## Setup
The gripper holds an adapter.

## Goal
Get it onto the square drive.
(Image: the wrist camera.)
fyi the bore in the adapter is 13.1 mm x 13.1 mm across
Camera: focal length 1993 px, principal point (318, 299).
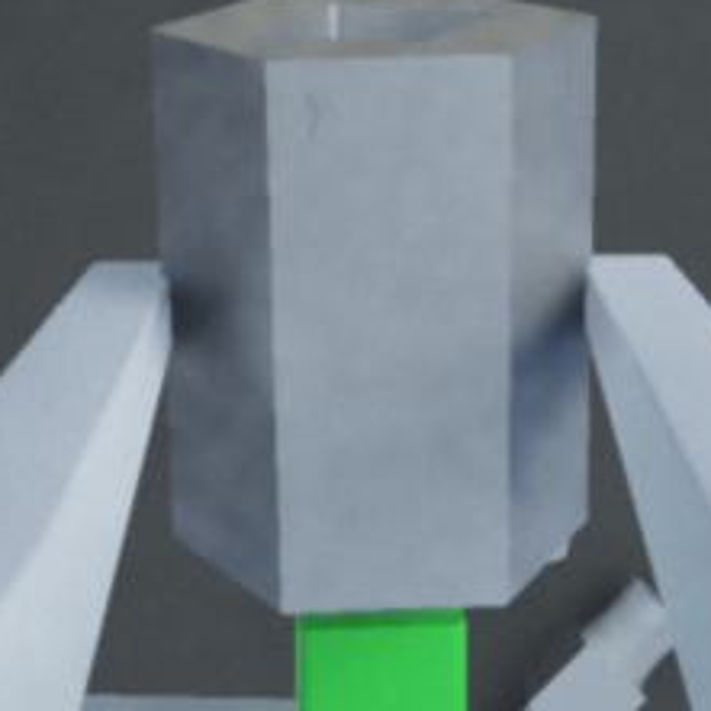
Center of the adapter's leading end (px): (380, 532)
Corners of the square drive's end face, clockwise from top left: (292, 560), (448, 554), (466, 624), (298, 631)
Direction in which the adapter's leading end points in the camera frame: [0.02, 0.95, 0.30]
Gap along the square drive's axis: 6.2 mm
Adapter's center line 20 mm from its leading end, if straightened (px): (377, 280)
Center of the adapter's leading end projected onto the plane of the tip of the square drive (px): (381, 606)

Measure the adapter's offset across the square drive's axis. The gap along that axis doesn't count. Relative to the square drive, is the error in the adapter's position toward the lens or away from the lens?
Toward the lens

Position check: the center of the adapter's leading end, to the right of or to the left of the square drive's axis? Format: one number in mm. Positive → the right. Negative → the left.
0.4

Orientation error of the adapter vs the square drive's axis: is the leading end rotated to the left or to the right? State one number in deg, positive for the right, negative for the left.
0

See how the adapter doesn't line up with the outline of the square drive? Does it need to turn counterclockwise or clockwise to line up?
counterclockwise
